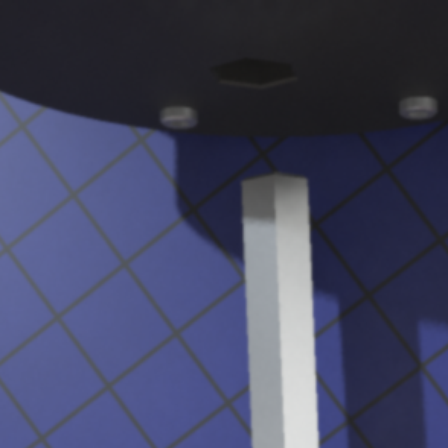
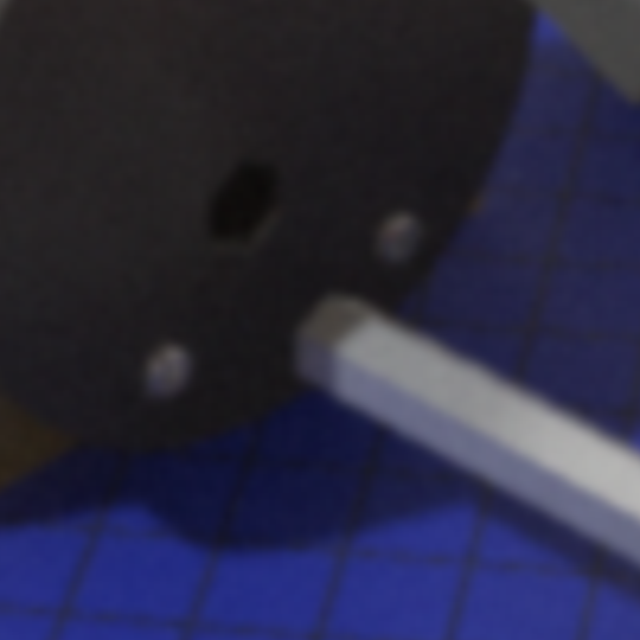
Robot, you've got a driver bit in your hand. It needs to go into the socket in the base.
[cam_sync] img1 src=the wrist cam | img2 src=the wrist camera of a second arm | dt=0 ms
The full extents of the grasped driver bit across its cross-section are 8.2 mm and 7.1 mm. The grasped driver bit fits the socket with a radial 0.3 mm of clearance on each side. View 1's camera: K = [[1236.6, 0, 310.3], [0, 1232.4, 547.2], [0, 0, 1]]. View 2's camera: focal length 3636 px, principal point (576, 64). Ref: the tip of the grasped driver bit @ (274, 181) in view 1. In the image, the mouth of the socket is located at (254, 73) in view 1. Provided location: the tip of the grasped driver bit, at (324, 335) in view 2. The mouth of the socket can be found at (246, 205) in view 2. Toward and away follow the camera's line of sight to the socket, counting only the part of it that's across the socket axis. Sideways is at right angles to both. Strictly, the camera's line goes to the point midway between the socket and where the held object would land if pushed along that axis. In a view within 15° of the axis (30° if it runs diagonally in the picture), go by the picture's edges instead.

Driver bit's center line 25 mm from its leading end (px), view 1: (283, 407)
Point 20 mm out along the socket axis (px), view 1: (255, 271)
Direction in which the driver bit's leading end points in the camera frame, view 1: [-0.04, -1.00, -0.01]
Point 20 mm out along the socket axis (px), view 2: (405, 304)
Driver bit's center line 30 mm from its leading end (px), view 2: (581, 474)
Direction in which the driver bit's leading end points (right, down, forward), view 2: [-0.73, -0.33, 0.59]
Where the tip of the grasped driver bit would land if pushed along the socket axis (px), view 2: (259, 293)
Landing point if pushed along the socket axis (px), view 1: (274, 102)

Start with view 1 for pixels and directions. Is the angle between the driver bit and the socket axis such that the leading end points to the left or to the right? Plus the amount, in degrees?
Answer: Left, 2 deg

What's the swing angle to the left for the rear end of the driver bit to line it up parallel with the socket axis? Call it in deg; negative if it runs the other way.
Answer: +2

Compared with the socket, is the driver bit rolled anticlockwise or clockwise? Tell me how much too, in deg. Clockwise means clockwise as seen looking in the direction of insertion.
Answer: Clockwise, 7 deg

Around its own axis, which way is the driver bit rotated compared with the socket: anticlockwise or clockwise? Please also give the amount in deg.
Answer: Clockwise, 7 deg

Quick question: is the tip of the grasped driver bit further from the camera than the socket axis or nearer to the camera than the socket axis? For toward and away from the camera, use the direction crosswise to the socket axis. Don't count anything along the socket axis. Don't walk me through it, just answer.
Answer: Further

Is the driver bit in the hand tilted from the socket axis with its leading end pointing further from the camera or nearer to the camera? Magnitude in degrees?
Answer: Further, 3 deg

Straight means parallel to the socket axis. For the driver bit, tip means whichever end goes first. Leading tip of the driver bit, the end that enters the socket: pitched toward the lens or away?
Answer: Away

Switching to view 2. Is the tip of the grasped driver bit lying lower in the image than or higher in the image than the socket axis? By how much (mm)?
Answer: Lower, 5.8 mm

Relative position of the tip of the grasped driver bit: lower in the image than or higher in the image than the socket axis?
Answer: Lower
